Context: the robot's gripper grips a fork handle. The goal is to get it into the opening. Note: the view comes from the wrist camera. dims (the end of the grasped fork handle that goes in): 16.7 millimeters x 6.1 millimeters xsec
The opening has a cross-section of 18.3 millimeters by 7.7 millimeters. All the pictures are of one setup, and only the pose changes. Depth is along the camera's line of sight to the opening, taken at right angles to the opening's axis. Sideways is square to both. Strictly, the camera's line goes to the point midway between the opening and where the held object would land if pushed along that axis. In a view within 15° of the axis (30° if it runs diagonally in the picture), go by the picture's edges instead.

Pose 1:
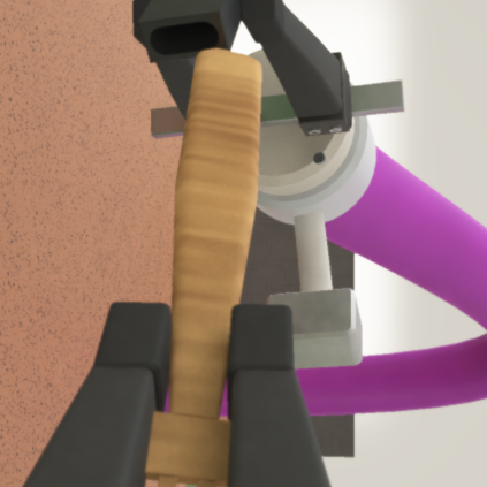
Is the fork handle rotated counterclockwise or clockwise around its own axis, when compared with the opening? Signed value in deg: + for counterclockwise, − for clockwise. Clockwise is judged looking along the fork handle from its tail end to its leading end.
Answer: -23
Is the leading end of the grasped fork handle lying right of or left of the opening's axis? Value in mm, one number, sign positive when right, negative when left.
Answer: 12.4

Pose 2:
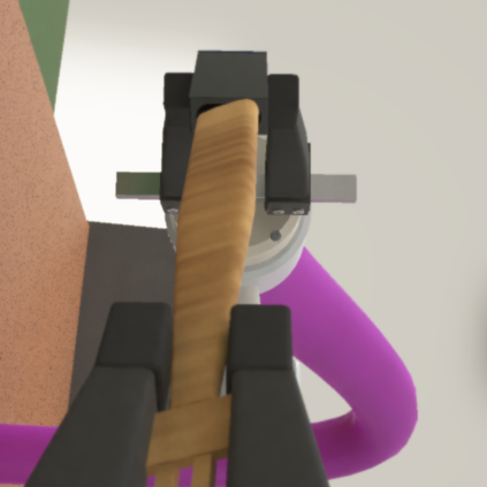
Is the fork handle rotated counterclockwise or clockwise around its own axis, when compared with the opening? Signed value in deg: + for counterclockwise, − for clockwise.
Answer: 21

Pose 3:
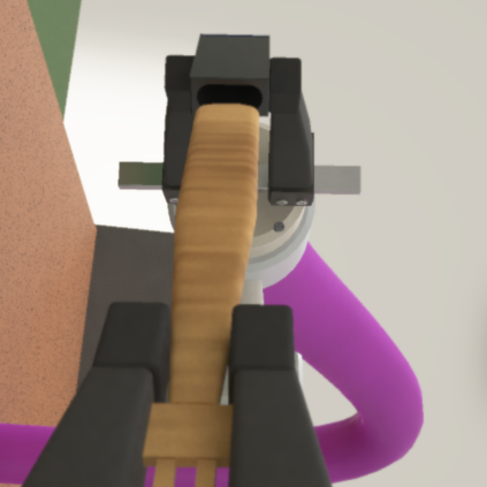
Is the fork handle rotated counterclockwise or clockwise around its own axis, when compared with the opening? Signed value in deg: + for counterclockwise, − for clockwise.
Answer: 0
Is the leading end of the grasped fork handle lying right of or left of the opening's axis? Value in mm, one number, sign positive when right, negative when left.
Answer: 0.0

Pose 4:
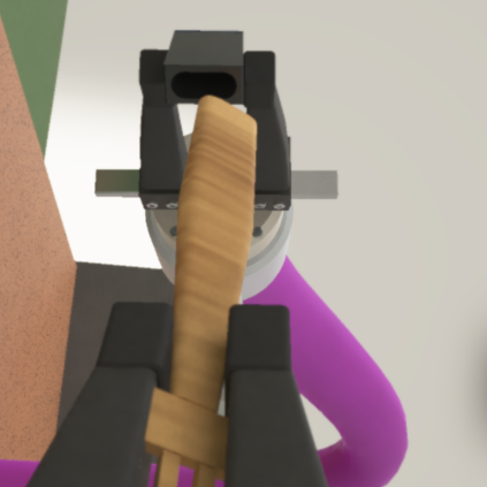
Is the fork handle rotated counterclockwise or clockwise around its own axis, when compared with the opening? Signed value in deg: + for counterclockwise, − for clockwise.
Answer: -29
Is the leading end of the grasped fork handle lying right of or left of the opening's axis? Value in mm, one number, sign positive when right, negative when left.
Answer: 7.2

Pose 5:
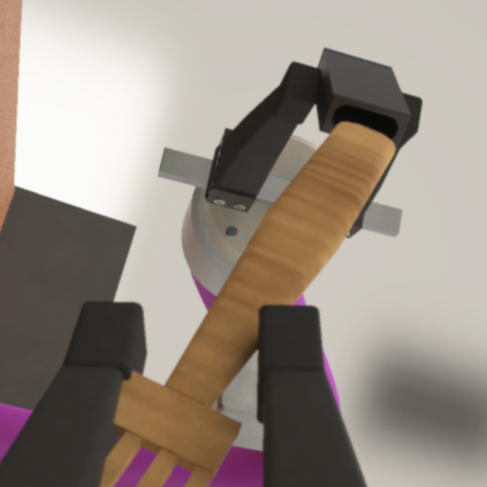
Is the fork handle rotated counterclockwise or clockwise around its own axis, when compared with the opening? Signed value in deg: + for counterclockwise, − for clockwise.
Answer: 1
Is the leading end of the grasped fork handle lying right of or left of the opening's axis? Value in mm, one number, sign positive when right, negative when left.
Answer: 0.0

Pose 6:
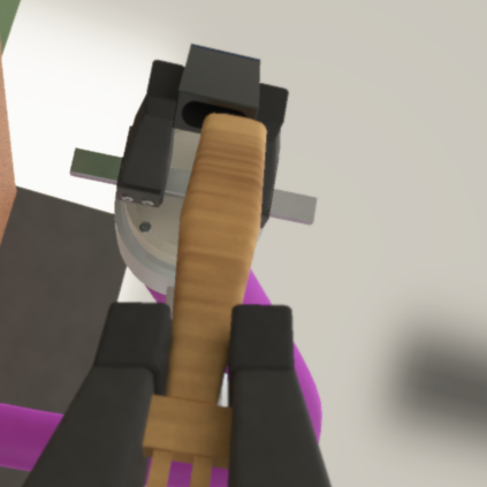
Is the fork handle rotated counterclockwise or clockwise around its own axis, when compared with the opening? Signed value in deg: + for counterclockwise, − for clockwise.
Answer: 2
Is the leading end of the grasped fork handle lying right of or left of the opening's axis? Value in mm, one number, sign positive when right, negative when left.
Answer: 5.7

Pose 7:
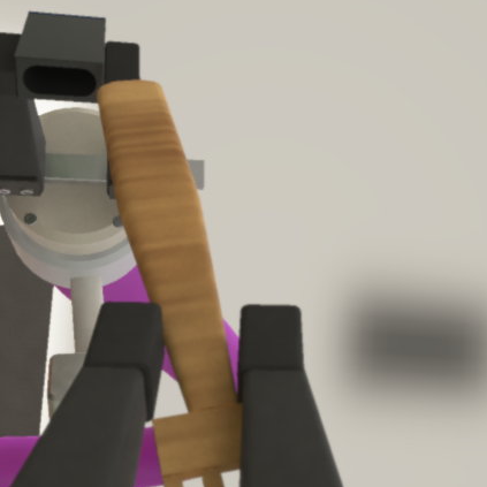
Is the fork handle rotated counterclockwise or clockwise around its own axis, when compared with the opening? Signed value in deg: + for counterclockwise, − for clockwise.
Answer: 6
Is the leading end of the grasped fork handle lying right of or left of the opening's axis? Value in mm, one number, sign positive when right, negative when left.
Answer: 17.0

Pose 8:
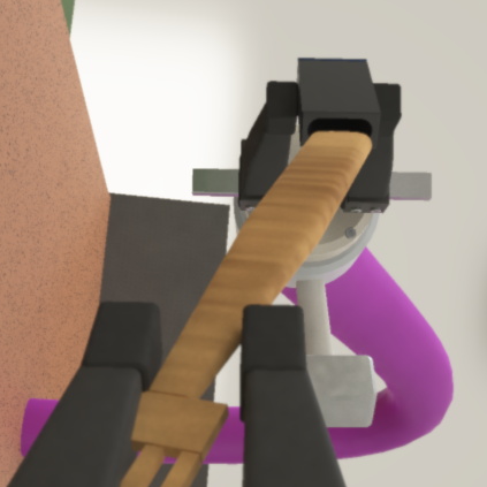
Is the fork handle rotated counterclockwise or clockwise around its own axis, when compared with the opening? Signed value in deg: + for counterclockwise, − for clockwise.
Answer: 7
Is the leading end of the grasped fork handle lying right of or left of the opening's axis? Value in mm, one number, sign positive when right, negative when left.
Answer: 0.7
